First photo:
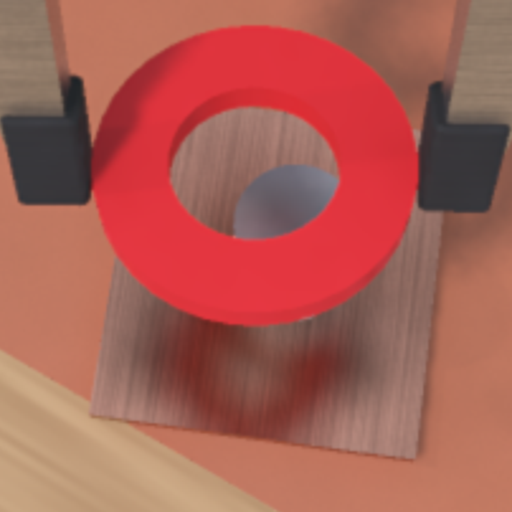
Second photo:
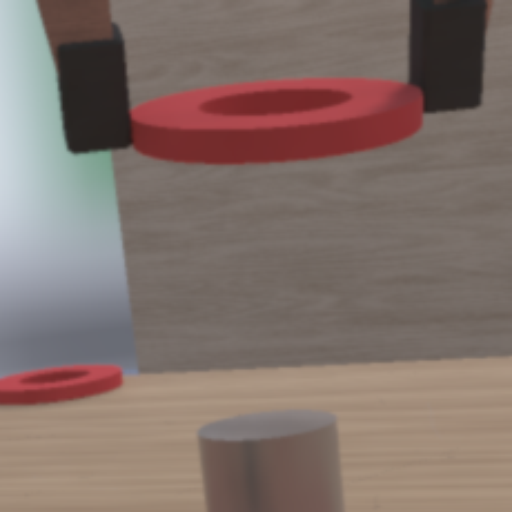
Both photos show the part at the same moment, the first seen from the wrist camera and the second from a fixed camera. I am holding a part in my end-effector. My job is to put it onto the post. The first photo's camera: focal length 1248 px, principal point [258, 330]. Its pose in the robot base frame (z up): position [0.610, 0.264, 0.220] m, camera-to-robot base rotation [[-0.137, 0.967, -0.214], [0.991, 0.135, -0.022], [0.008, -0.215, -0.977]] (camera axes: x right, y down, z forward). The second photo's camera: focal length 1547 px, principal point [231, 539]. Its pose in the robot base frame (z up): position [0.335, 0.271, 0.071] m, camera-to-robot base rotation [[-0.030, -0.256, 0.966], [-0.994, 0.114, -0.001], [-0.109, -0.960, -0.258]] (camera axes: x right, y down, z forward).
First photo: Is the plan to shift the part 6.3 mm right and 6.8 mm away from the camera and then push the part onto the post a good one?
No. Swing the part's top 10 degrees towards the camera, pivoting on its lower end. Then make that move, and guide it straight on.
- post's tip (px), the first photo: [296, 223]
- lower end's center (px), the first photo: [254, 179]
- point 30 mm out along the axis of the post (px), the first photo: [304, 157]
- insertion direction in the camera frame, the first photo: [-0.01, 0.21, 0.98]
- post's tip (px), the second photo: [266, 424]
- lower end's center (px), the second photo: [276, 134]
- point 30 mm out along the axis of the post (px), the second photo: [243, 208]
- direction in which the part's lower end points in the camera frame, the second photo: [0.08, 0.91, 0.41]
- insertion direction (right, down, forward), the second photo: [0.11, 0.96, 0.26]
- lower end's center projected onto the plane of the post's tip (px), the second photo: [304, 410]
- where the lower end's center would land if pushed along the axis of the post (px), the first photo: [253, 262]
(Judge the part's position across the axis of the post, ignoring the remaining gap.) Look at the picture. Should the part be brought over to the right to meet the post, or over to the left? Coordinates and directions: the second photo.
left
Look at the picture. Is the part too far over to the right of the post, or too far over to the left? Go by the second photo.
right
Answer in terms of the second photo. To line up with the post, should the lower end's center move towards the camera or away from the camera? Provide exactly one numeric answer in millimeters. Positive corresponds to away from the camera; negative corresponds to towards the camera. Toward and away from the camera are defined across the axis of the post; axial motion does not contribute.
-7.5
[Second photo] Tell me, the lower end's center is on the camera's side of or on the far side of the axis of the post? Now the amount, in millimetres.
7.5 mm to the far side
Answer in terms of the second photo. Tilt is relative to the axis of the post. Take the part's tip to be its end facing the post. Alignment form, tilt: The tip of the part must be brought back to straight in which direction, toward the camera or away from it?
The tip must be brought back 9° toward the camera.
